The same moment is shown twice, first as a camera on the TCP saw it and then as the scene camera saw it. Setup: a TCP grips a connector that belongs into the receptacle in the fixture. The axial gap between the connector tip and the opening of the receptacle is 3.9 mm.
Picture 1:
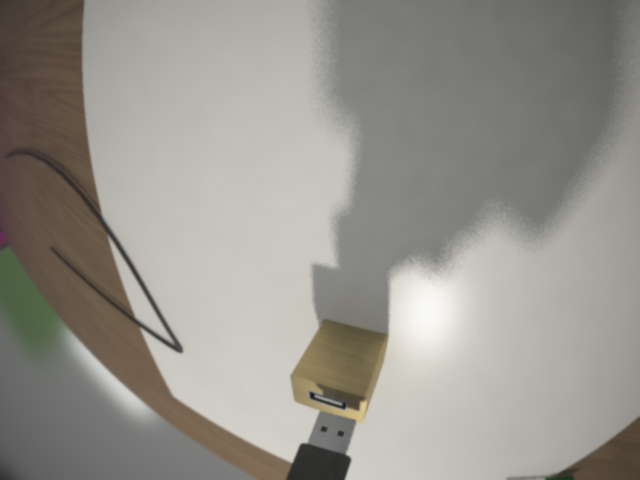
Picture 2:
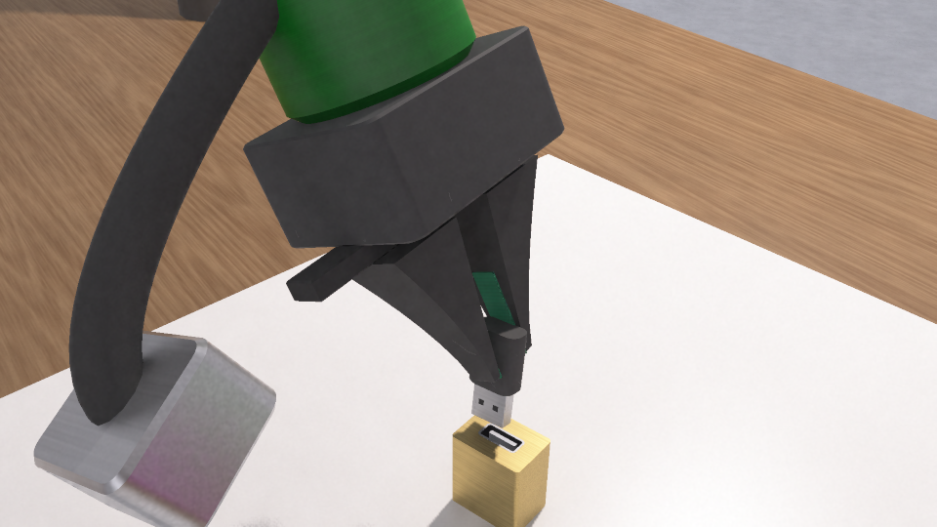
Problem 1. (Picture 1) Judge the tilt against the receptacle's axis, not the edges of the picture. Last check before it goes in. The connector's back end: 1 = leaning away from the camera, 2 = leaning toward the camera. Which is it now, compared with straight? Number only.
1
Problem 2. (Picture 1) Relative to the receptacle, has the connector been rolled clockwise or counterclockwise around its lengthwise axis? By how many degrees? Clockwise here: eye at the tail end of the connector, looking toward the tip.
Counterclockwise, 1 degree
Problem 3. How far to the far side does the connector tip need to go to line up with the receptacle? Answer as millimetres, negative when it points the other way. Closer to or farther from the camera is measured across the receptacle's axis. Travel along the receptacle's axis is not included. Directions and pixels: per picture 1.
0
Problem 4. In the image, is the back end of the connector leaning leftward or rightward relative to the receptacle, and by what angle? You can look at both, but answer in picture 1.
Rightward, 5°
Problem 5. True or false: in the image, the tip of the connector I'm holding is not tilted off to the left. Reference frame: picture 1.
False
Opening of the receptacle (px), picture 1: (327, 400)
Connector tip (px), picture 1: (338, 417)
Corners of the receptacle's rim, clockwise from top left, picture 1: (309, 390), (346, 402), (345, 410), (309, 398)
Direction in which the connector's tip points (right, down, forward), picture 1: [0.32, -0.62, 0.71]
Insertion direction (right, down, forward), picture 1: [0.38, -0.46, 0.80]
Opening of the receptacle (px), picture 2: (501, 437)
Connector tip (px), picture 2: (490, 418)
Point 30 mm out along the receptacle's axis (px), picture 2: (504, 361)
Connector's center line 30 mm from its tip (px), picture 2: (500, 331)
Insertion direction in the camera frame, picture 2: [-0.01, 0.84, 0.54]
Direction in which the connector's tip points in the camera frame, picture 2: [-0.09, 0.92, 0.38]
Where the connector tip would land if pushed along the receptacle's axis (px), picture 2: (490, 427)
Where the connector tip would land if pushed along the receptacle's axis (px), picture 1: (342, 407)
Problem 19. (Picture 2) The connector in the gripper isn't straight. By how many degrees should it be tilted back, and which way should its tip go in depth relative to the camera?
11°, tip away from the camera
